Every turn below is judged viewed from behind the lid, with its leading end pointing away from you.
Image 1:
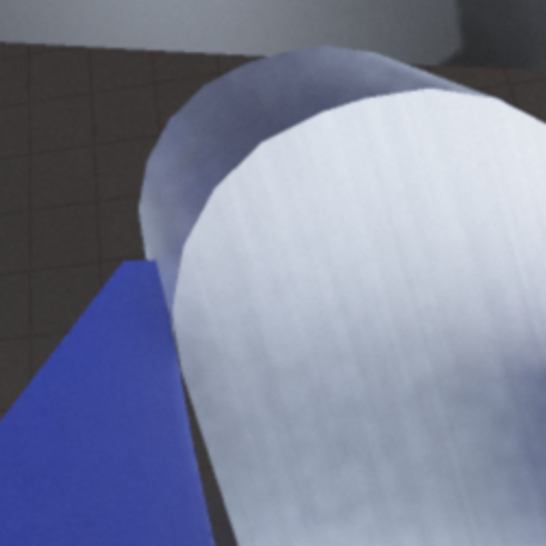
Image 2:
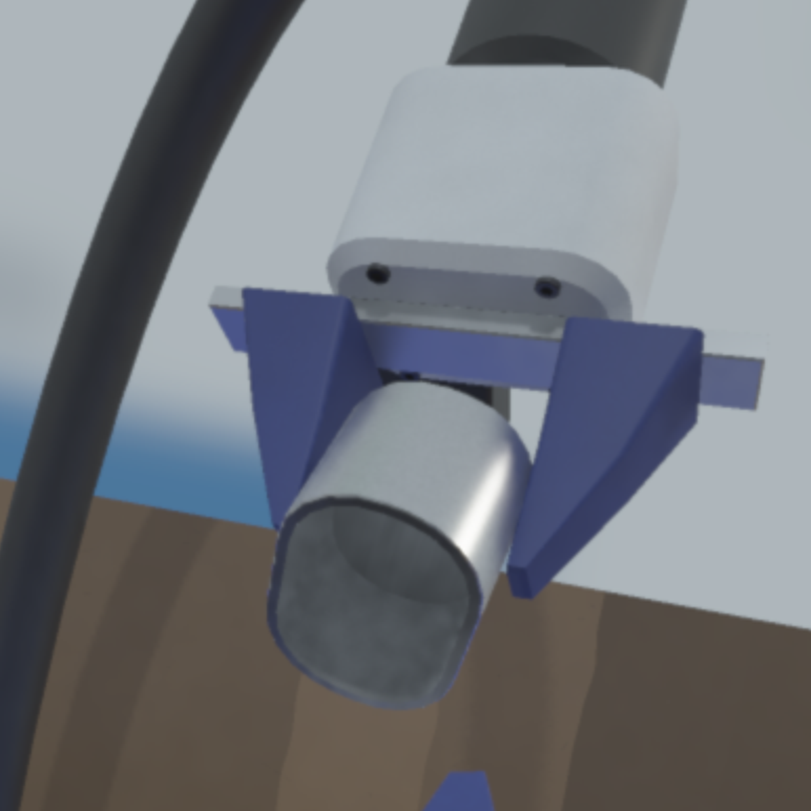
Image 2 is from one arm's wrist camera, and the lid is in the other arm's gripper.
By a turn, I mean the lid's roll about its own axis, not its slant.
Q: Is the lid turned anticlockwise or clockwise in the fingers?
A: anticlockwise

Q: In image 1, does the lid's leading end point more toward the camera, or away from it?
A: away

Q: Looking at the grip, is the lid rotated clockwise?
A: no
